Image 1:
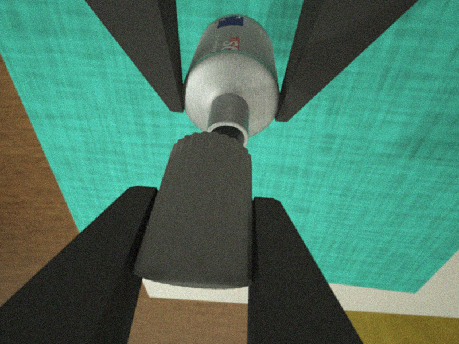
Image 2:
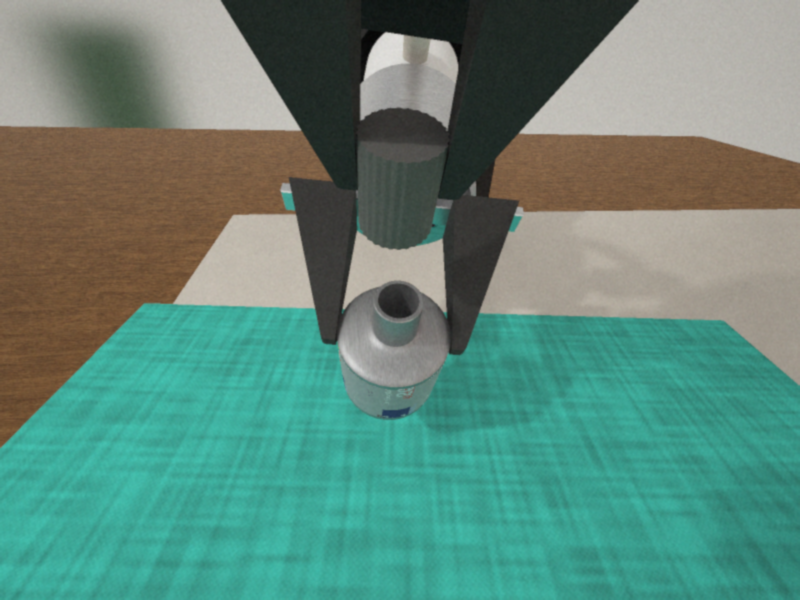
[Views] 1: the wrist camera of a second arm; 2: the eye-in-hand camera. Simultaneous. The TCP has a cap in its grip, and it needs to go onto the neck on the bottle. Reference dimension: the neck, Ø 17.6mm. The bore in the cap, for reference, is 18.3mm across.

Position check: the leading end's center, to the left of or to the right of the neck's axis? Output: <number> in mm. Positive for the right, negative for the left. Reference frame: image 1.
-4.1
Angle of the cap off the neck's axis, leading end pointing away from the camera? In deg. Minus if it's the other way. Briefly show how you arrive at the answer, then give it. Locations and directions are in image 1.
If it were straight, the cap would be seen about 51° from end-on
It's seen about 51° from end-on
Its tail end leans 51 - 51 = 0°
=> 0
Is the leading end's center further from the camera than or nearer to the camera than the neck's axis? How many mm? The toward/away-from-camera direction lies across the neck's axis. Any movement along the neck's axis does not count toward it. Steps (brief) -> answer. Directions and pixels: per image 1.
Image 1: leading end at (211, 162), neck at (227, 139)
Image 2: leading end at (395, 222), neck at (398, 300)
Let g be the gap along the axis, d the offset away from image 1's camera, and s the offset to the right in image 1
s ≈ -4.1 mm
In image 1 it looks 6.7 mm out along the axis: 0.69 g + 0.72 d + 0.03 s = 6.7
In image 2 it looks 24.0 mm out along the axis: 0.54 g - 0.84 d + 0.01 s = 24.0
Solving: g = 23.8 mm, d = -13.3 mm
=> Nearer, 13.3 mm
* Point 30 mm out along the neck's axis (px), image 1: (220, 205)
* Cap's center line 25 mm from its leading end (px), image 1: (198, 254)
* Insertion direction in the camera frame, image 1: [0.06, -0.79, 0.61]
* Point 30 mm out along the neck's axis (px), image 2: (406, 241)
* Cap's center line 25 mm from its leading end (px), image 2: (401, 150)
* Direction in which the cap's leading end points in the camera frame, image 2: [-0.08, 0.54, 0.84]
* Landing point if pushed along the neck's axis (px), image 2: (391, 269)
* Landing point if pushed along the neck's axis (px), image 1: (219, 110)
